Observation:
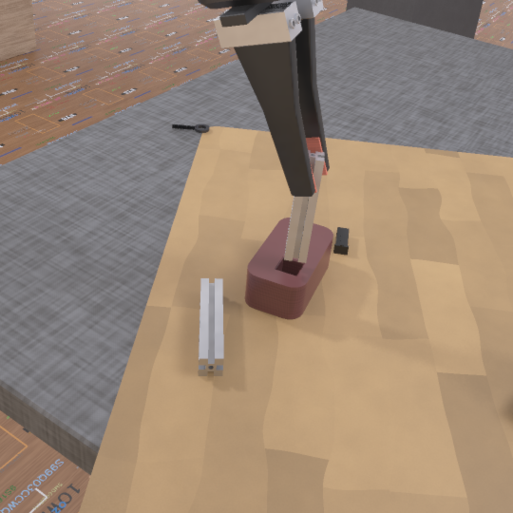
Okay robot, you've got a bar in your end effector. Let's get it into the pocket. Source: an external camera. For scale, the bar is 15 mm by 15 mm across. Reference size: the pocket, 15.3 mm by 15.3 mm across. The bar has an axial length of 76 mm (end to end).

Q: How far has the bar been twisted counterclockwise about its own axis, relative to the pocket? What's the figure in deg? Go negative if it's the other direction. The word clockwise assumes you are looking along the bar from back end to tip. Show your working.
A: Across its tip, its midline runs from (284,254) to (306,257)
Matched to the pocket, that would run from (285,252) to (305,258)
So it's rolled about 17° counterclockwise
=> 17

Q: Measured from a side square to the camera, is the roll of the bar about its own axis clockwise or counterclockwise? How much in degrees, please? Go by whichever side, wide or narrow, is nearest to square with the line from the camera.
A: 3° counterclockwise

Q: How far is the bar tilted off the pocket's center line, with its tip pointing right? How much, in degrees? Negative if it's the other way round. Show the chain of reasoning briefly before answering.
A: Tip at (295,255)
50 mm back along its center line: (306,190)
If it were straight, that would be at (303,194)
The difference has a component of 2.7 px right
At about 1.54 px/mm, that's 2.7 / 1.54 = 1.8 mm
Its back end leans asin(1.8 / 50) = 2° that way, so its tip points left
=> -2

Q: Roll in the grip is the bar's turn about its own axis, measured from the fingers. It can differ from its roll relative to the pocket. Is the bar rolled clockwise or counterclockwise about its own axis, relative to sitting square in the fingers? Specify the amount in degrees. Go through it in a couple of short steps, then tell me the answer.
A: Across its tip, its midline runs from (284,254) to (306,257)
Square in the fingers, that would run from (285,252) to (305,258)
So it's rolled about 17° counterclockwise
=> 17° counterclockwise

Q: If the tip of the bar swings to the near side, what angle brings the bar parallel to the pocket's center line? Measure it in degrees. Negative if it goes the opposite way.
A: -6

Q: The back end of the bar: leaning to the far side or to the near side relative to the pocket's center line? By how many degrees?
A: 6° to the far side

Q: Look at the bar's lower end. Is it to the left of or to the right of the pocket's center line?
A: right

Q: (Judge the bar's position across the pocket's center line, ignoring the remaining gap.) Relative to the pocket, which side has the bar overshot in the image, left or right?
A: Right
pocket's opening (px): (289,265)
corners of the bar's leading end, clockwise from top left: (285,248), (306,251), (306,263), (284,259)
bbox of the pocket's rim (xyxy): [275, 256, 303, 275]
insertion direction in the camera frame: [-0.09, 0.85, 0.52]
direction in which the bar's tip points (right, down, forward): [-0.14, 0.89, 0.43]

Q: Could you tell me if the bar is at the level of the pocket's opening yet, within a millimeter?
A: no
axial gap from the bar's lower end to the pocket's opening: 10.7 mm
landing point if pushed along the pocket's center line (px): (293,268)
